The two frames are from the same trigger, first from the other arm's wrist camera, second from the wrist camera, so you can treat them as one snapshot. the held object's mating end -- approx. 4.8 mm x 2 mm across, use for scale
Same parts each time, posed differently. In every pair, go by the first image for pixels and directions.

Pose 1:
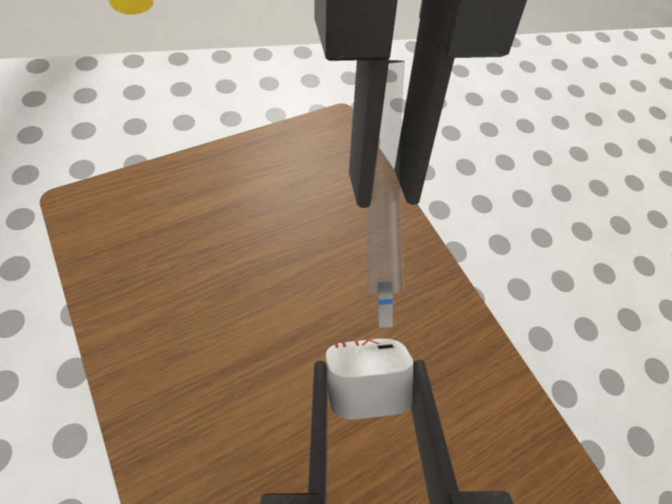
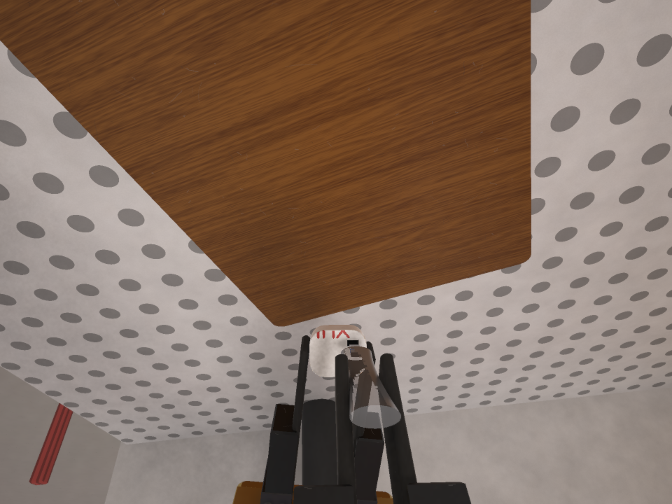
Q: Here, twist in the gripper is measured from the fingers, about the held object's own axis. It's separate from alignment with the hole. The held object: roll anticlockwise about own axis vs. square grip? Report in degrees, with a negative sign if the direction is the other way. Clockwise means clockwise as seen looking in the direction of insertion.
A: 0
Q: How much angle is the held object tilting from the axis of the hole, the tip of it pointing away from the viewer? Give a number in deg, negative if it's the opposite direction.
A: 0
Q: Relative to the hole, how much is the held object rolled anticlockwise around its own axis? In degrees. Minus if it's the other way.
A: 0
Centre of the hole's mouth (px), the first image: x=385, y=346
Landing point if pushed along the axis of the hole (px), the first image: x=385, y=346

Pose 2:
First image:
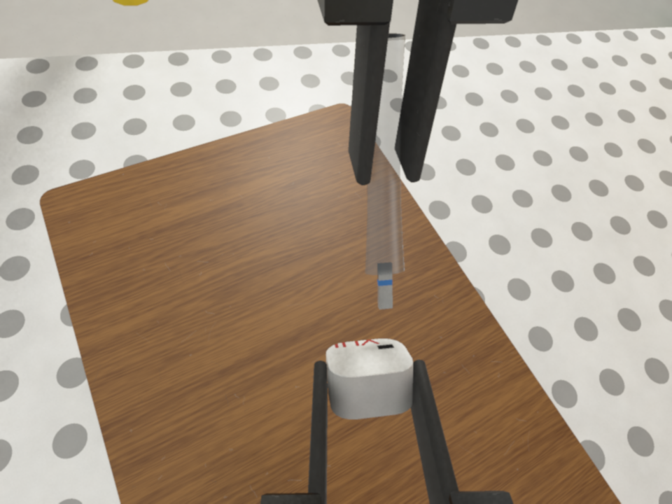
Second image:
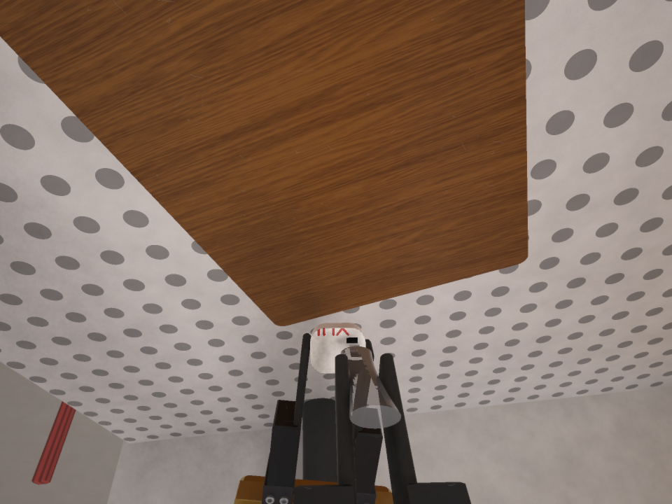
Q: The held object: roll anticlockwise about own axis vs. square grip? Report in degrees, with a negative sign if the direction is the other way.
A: 0
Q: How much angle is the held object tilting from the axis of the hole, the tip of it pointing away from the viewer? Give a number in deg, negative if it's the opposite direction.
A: 0
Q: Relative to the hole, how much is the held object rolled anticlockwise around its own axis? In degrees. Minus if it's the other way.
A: 0
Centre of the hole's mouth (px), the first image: x=385, y=346
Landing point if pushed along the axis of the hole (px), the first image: x=385, y=346

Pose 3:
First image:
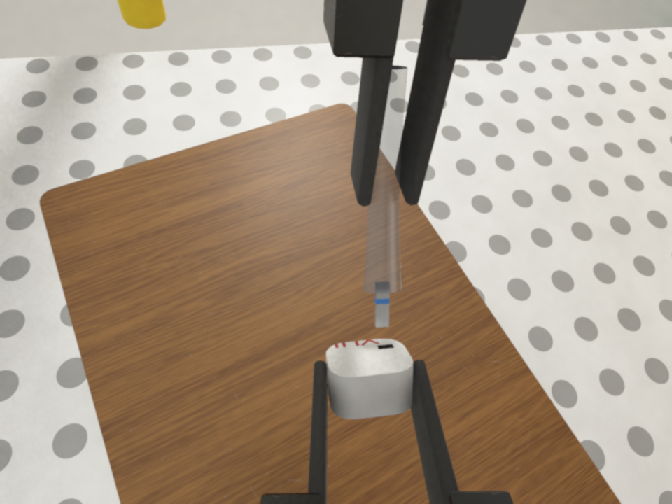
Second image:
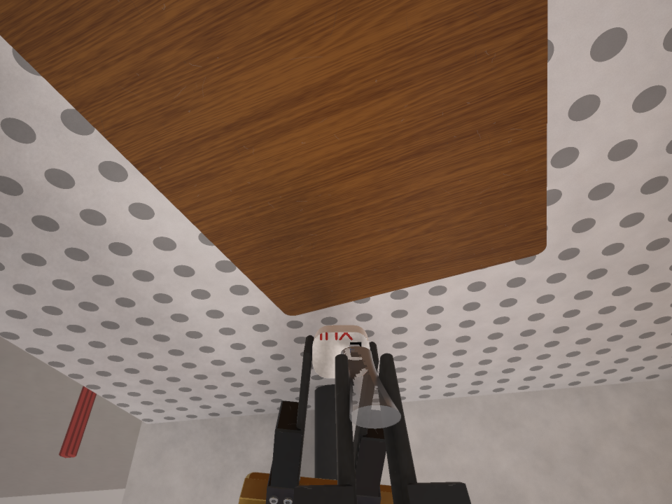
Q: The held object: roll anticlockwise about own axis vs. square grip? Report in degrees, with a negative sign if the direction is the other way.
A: 0
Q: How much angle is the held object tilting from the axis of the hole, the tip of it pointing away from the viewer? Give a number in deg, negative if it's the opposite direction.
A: -3
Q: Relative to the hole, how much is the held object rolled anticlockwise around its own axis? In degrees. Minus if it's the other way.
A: 0
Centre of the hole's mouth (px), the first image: x=385, y=346
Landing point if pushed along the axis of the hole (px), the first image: x=381, y=345

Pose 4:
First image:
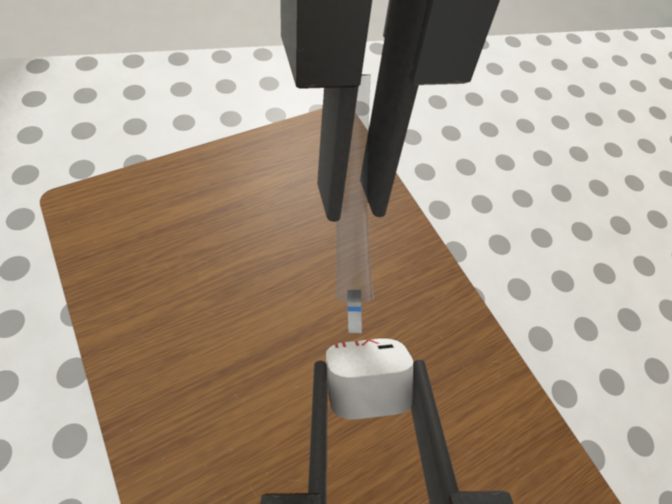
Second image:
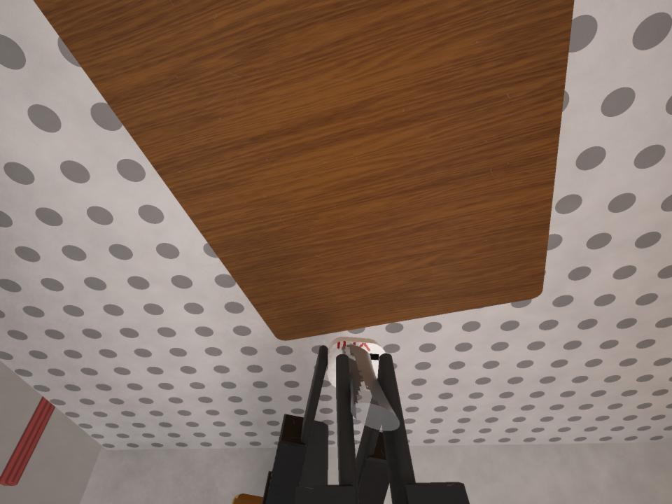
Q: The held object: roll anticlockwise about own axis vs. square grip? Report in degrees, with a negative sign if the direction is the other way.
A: -21
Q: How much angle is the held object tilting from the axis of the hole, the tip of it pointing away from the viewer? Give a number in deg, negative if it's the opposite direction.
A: 3
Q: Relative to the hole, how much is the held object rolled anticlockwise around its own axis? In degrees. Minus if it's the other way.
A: -15
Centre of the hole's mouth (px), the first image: x=385, y=346
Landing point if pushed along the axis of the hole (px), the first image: x=355, y=343
